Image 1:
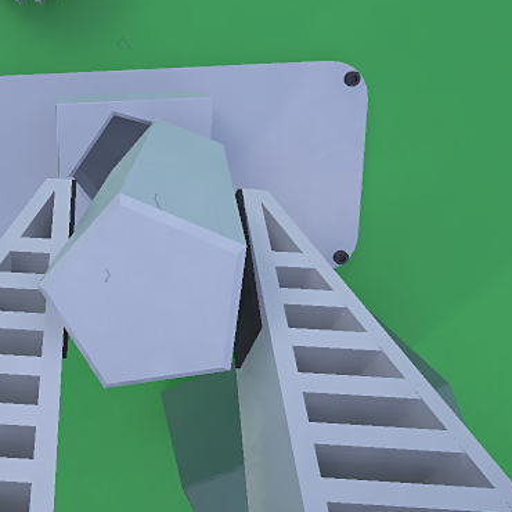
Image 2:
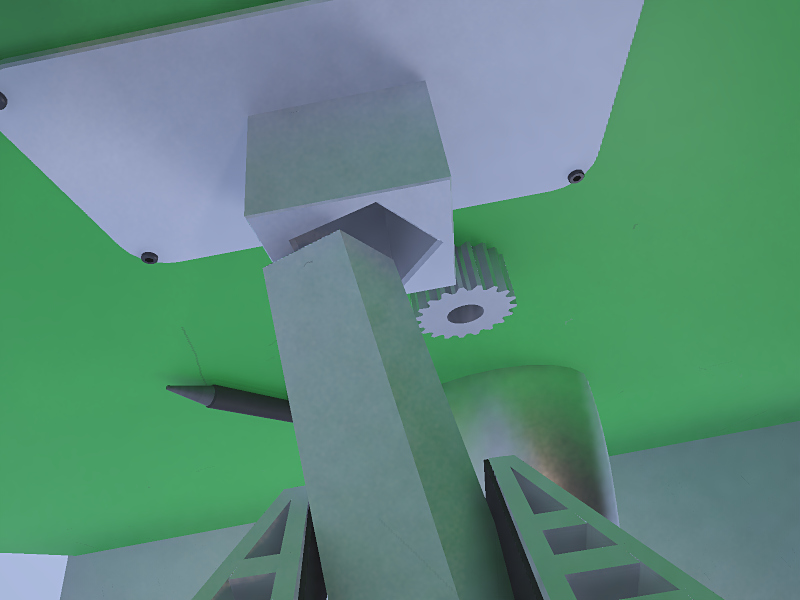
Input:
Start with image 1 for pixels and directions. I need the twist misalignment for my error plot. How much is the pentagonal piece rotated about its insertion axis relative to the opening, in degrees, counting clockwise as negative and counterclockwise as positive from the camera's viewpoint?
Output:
-5°

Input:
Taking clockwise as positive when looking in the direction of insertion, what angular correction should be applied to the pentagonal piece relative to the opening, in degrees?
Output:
-5°

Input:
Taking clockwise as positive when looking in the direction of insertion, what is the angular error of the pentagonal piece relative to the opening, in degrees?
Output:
5°

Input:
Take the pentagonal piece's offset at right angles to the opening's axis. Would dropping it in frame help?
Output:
Yes

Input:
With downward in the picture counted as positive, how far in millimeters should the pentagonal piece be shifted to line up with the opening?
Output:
+0.6 mm

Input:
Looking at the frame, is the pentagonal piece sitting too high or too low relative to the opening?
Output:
Too high

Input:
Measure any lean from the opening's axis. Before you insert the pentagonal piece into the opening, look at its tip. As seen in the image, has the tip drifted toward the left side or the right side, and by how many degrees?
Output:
The right side, 10 degrees

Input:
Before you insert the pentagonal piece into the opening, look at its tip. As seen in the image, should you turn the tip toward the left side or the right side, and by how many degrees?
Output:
The left side, 10 degrees

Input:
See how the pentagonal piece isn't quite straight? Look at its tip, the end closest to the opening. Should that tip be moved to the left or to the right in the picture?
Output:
Left

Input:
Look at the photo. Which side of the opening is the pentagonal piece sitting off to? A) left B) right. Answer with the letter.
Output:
B

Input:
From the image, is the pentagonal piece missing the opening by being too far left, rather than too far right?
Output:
No
